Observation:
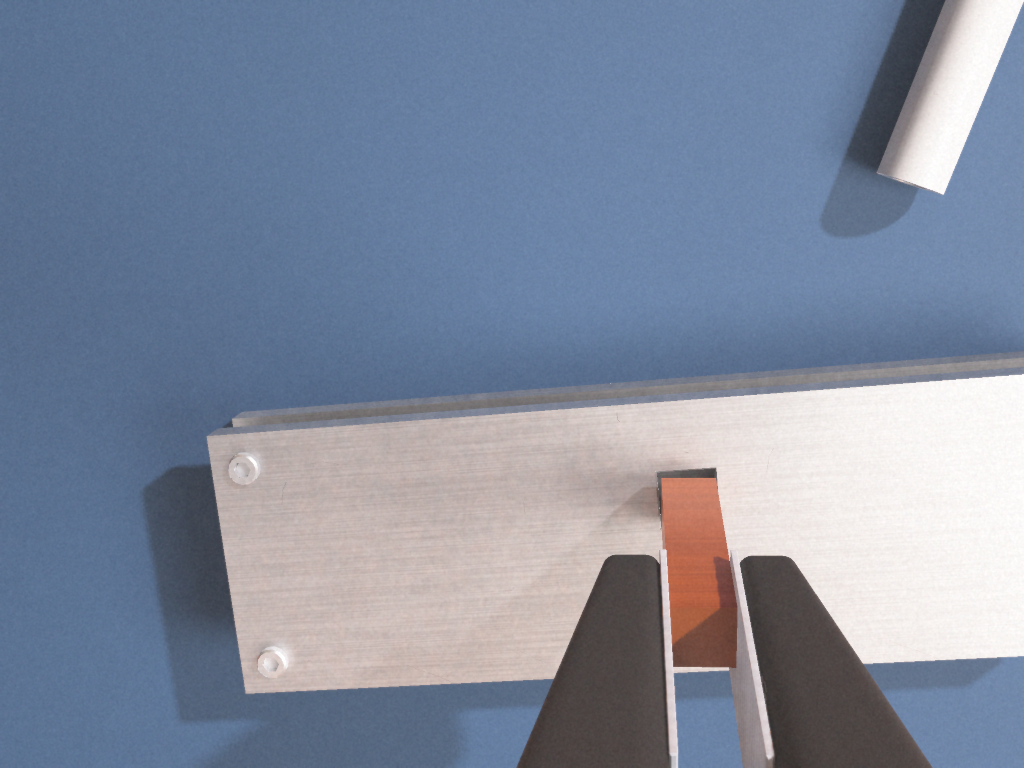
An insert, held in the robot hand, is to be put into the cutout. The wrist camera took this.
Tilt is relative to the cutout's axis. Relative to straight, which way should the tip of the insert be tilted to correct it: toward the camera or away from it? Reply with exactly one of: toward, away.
away
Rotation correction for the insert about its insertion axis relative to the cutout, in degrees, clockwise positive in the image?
-4
